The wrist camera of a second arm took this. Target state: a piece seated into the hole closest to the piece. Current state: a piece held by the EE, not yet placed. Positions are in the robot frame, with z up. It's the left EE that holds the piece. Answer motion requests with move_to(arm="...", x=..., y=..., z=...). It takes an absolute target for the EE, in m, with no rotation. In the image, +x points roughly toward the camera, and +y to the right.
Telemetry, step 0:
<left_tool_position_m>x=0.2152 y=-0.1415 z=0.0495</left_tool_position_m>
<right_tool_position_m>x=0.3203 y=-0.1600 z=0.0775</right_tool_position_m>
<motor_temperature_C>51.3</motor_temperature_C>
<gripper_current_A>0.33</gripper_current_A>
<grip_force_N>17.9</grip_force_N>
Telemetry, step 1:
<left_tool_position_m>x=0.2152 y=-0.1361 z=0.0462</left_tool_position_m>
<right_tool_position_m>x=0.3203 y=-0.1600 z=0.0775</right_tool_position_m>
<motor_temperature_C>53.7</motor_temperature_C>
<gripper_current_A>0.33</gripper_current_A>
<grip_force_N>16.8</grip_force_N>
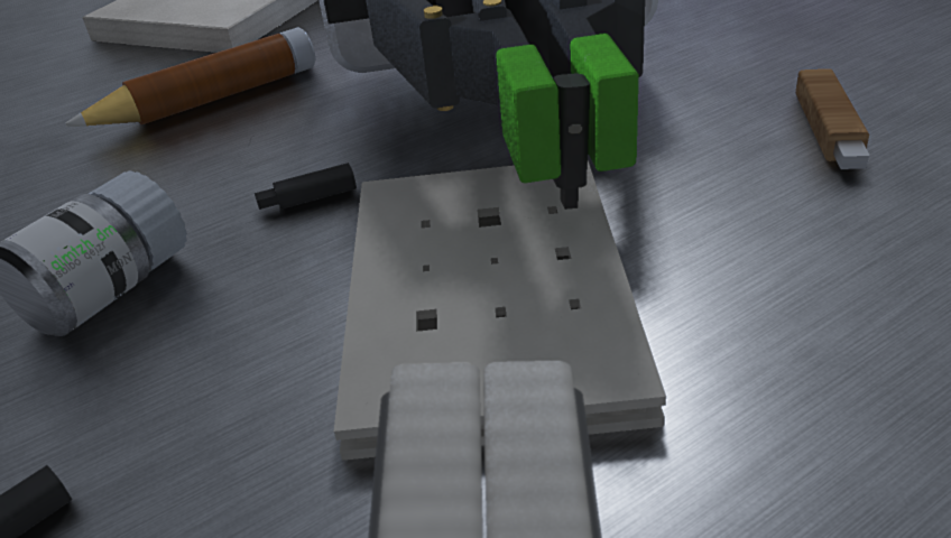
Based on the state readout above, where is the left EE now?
x=0.2152 y=-0.1361 z=0.0462
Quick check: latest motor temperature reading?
53.7 C
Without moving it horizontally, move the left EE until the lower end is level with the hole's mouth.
move_to(arm="left", x=0.2152, y=-0.1361, z=0.0304)
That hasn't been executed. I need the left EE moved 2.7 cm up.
move_to(arm="left", x=0.2152, y=-0.1361, z=0.0732)
